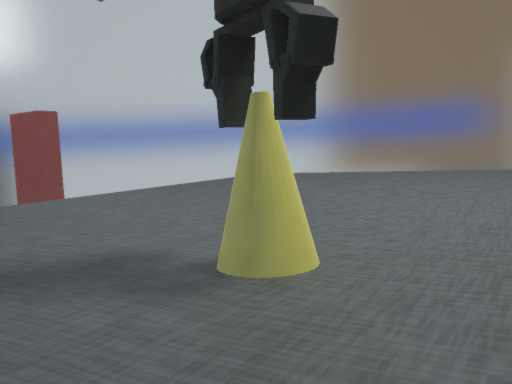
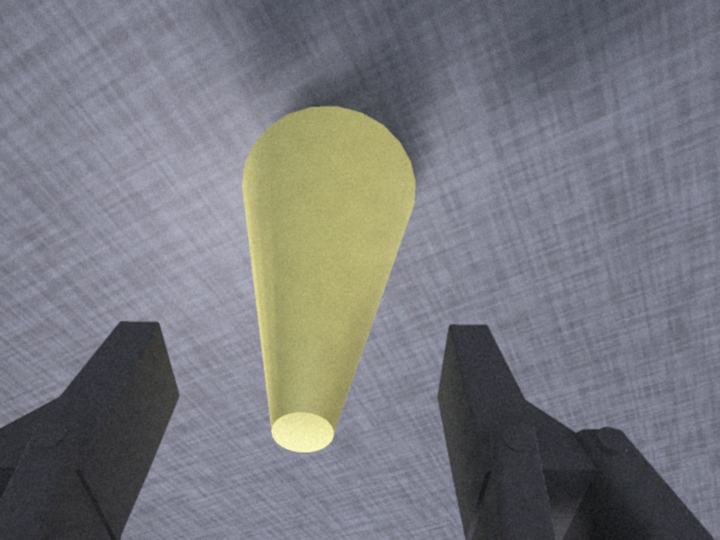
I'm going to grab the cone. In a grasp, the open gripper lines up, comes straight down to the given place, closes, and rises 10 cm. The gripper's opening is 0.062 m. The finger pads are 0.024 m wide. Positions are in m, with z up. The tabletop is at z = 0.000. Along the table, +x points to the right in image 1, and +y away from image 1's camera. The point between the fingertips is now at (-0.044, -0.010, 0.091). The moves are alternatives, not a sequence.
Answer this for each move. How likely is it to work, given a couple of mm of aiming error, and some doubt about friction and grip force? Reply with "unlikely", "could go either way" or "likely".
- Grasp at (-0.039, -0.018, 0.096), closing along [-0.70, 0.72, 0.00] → likely
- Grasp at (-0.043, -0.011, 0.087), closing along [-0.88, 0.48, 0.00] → likely
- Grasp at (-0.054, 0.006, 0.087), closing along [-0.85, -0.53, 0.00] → could go either way
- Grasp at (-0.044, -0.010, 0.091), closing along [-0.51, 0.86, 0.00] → likely
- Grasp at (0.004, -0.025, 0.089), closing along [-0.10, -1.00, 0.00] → unlikely
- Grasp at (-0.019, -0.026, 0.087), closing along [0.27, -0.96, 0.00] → unlikely
